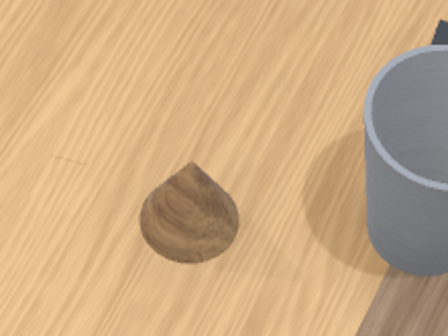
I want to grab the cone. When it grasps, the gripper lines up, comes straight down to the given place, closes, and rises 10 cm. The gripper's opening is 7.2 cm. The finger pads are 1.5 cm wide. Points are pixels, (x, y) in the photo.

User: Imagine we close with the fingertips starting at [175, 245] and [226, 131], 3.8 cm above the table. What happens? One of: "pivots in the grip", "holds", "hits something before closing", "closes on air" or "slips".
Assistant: holds
